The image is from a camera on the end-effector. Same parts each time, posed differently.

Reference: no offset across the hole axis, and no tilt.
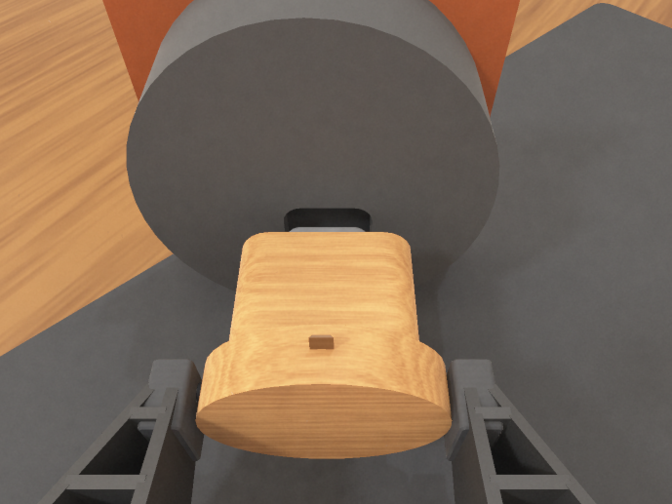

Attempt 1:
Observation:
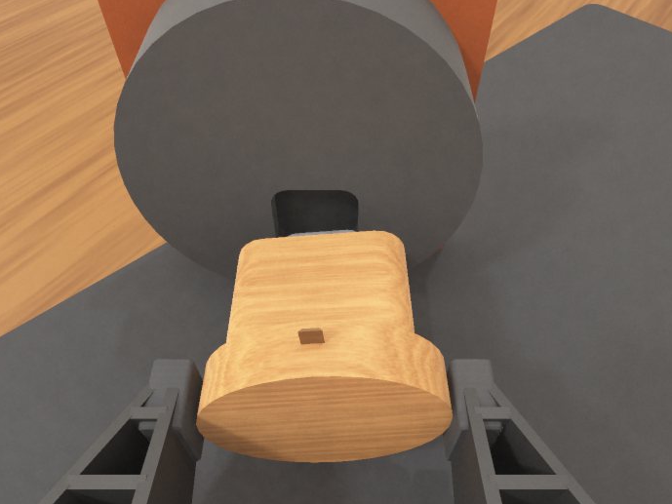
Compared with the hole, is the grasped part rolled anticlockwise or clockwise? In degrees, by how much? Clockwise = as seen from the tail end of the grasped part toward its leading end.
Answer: Anticlockwise, 4.8 deg

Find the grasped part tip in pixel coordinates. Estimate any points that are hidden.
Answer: [325, 259]

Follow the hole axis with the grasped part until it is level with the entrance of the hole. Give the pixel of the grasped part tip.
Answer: [326, 233]

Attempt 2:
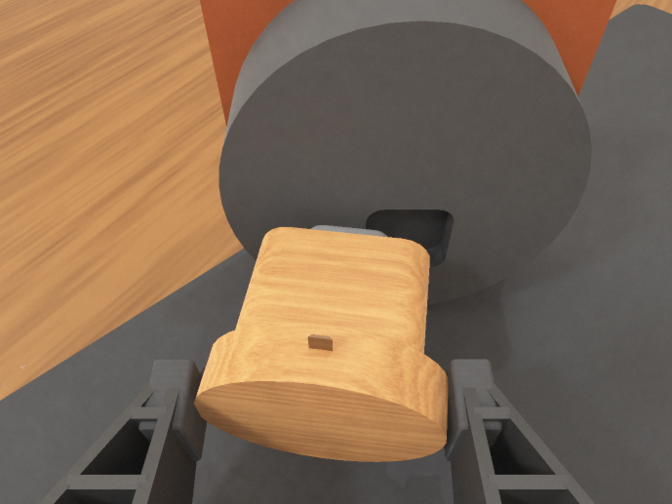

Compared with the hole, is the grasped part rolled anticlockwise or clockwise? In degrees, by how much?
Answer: 0.0 deg

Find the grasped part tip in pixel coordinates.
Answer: [349, 254]

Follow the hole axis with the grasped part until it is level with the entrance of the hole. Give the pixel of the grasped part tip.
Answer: [348, 238]

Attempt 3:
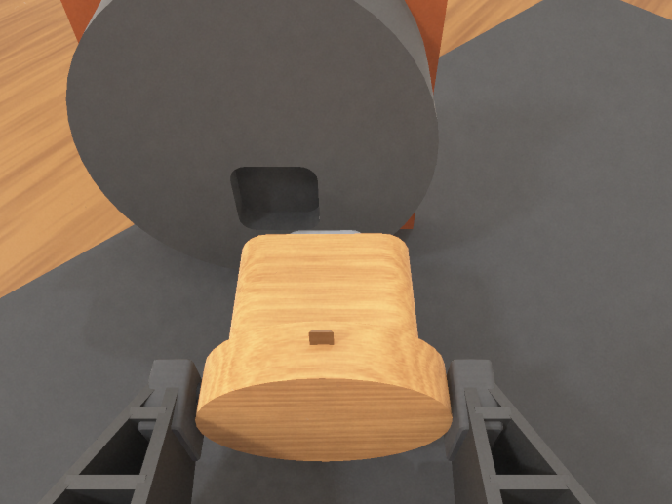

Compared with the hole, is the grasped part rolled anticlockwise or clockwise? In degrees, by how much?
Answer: 0.0 deg

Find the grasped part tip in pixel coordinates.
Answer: [326, 258]

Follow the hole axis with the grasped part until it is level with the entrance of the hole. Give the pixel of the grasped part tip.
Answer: [327, 218]

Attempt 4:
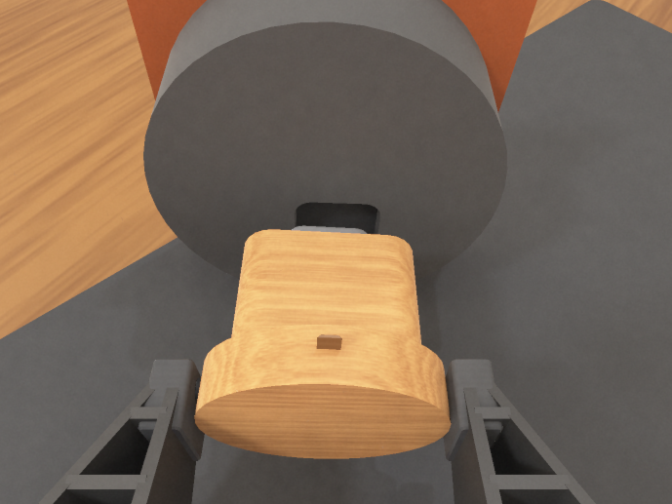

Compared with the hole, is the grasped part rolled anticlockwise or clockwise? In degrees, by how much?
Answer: Clockwise, 1.1 deg

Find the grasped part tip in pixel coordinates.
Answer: [327, 253]

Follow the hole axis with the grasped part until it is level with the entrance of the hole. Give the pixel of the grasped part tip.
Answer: [328, 227]

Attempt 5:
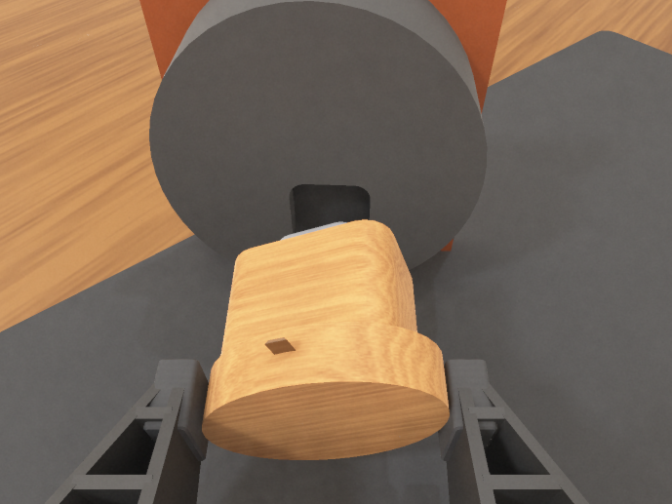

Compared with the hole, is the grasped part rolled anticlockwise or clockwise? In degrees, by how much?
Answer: Anticlockwise, 20.1 deg

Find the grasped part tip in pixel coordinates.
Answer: [326, 253]

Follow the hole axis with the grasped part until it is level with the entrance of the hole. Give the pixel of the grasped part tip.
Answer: [331, 207]
